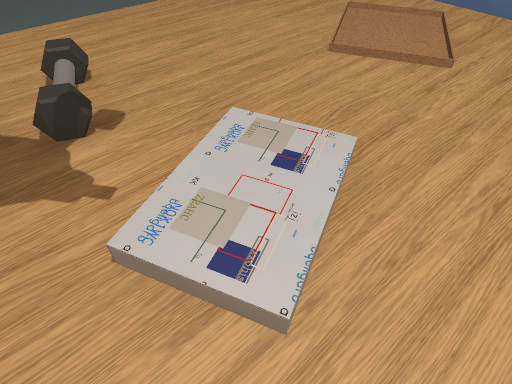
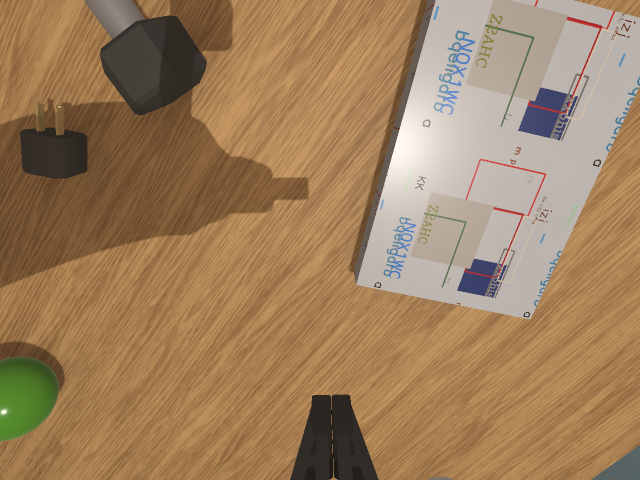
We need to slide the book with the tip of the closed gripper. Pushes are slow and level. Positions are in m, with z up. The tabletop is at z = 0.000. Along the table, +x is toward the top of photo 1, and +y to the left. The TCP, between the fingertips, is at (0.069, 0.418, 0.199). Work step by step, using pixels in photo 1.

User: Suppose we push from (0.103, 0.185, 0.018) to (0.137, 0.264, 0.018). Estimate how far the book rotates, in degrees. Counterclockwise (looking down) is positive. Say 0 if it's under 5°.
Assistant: Center of mass: (252, 191)
Path: (366, 176) to (281, 153)
Looking along the push, its line passes 0.056 m right of the center of mass.
Pushing on the right turns it counterclockwise.
Answer: 25
